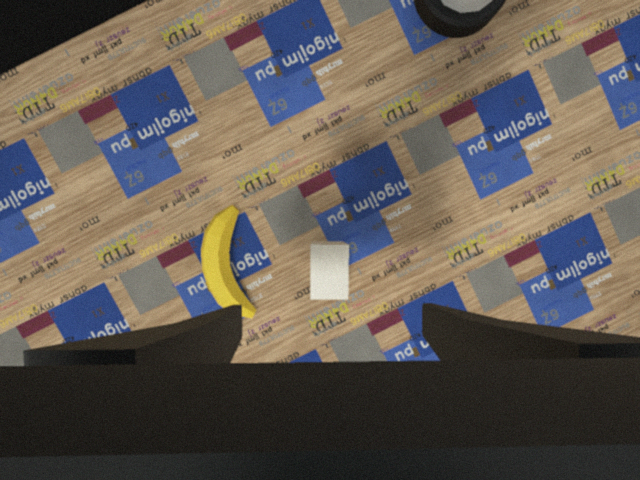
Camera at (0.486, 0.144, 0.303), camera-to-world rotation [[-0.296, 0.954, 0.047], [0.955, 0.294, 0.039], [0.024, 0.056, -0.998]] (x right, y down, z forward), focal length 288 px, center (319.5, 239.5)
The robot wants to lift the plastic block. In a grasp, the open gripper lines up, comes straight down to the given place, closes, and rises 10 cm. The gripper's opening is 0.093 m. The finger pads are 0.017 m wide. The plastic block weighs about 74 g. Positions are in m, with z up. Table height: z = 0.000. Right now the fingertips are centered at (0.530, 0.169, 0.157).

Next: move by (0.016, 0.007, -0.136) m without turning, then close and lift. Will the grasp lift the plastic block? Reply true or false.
true

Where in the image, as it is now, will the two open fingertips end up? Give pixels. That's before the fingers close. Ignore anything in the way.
(278, 291) and (372, 290)

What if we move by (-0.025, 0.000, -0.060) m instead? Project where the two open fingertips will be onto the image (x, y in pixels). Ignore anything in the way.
(272, 259) and (401, 258)

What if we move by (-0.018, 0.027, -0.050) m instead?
(305, 283) and (440, 282)

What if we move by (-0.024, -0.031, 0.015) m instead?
(184, 261) and (388, 260)

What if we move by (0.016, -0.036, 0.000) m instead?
(166, 329) and (347, 327)

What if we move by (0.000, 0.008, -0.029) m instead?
(265, 308) and (416, 307)

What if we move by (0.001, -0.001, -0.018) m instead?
(247, 310) and (408, 309)

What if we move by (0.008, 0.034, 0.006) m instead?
(299, 359) and (484, 357)

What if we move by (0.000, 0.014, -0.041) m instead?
(278, 305) and (419, 304)
